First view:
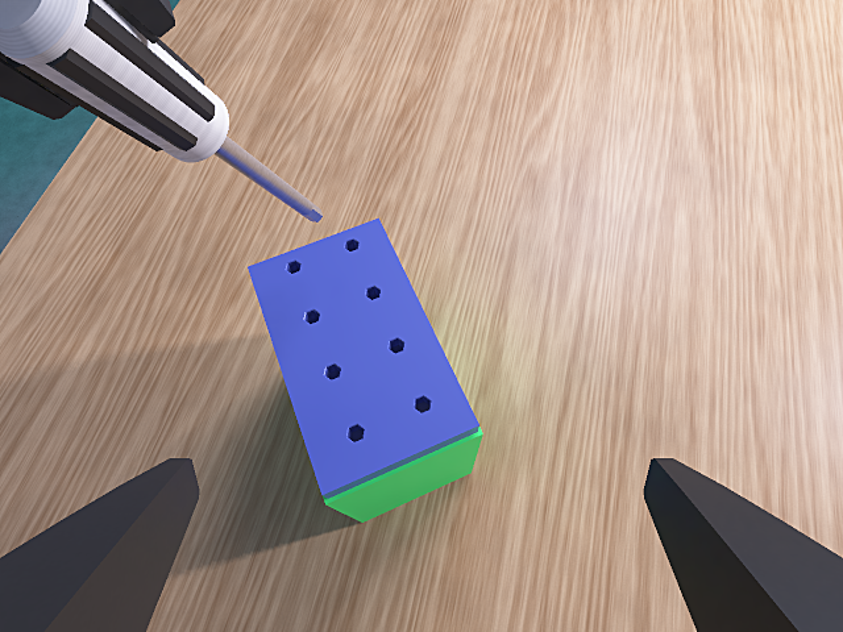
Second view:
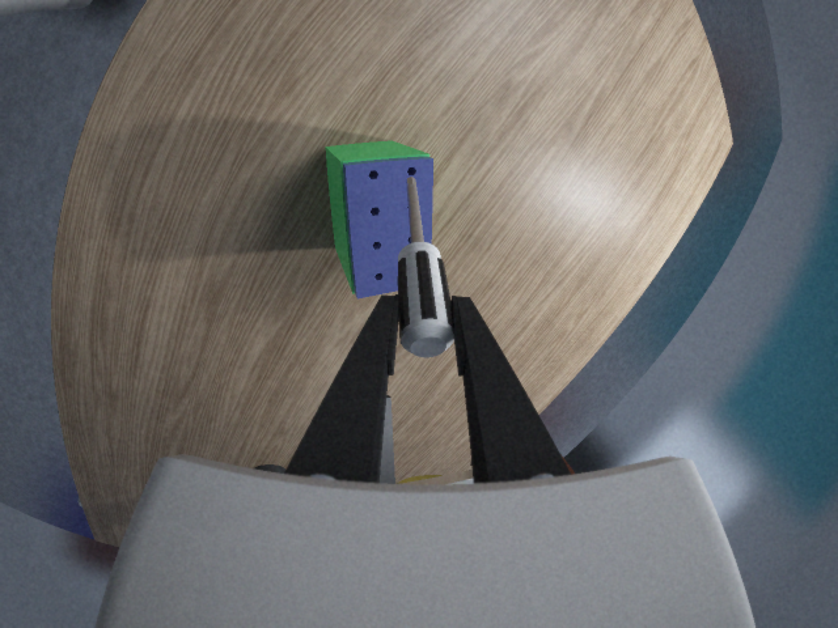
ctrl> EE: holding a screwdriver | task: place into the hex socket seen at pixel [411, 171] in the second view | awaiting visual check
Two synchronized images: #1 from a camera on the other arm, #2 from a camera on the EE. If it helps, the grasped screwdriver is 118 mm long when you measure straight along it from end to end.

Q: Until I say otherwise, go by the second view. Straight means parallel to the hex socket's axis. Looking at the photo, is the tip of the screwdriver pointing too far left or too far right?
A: It's pointing too far right.
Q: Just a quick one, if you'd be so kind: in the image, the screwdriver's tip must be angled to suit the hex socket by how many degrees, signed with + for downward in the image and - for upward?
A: +13°
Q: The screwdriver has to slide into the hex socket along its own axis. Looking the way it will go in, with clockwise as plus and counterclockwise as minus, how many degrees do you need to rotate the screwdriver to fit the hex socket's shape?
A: +22°
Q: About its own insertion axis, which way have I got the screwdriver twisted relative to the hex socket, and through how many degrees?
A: Counterclockwise, through 22 degrees.
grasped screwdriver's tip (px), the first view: (316, 215)
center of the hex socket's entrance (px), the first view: (351, 245)
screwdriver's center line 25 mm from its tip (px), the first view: (286, 193)
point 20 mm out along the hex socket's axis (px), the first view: (343, 216)
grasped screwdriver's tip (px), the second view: (410, 180)
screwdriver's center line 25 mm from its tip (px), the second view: (413, 201)
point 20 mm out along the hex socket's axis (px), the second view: (422, 177)
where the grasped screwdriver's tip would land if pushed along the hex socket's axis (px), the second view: (397, 172)
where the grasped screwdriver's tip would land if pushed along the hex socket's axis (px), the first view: (329, 252)
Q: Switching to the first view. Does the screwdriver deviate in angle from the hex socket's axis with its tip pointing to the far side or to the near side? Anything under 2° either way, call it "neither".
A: far side
